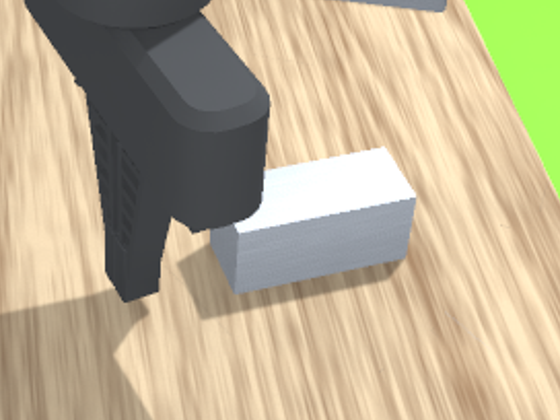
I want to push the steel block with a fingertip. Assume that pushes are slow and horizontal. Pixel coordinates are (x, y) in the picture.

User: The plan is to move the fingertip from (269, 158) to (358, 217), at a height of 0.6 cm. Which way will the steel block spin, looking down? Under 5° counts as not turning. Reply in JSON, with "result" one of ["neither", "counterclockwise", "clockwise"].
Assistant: {"result": "clockwise"}

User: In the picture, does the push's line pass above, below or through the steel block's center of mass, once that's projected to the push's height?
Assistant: Above it

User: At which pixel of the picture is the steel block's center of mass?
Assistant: (310, 220)

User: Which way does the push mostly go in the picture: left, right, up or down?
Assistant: right
